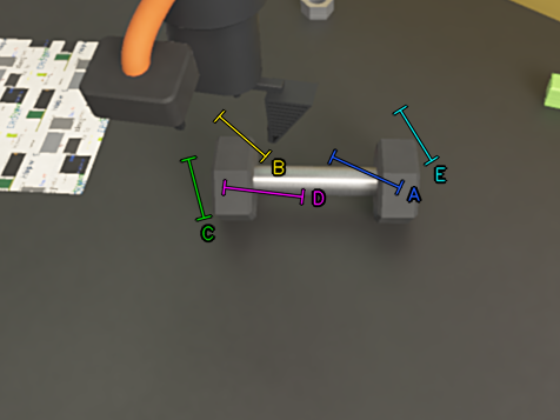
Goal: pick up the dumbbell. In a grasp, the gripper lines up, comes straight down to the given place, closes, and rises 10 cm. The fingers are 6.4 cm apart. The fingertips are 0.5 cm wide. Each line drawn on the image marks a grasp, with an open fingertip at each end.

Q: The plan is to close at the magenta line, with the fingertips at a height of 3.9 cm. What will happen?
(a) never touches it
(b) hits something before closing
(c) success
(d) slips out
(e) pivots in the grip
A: b
